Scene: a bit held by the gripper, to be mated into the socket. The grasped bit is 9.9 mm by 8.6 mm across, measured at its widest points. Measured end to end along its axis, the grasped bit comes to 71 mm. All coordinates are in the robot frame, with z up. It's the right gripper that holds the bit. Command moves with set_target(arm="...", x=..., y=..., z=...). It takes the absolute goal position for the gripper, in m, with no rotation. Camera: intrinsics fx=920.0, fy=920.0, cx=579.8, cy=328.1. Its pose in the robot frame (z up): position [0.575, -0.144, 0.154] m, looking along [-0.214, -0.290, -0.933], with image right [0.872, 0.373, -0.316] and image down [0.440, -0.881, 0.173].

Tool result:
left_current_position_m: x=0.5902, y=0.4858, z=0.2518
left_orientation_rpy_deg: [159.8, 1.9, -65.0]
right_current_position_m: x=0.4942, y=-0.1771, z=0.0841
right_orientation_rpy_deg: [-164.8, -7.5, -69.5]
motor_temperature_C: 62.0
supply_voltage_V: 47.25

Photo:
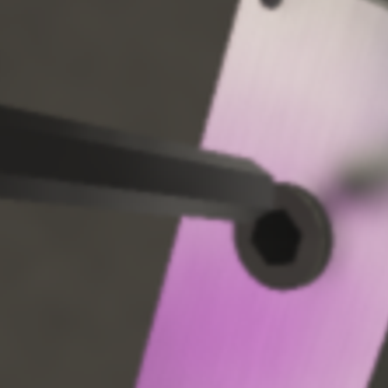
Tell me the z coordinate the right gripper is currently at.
0.0841 m
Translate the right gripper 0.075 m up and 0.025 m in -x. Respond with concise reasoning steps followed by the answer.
Now at x=0.4942, y=-0.1771, z=0.0841
Move by x=-0.0250, y=0.0000, z=0.0750
x: 0.4942 - 0.0250 = 0.4692
y: -0.1771 + 0.0000 = -0.1771
z: 0.0841 + 0.0750 = 0.1591
=> set_target(arm="right", x=0.4692, y=-0.1771, z=0.1591)
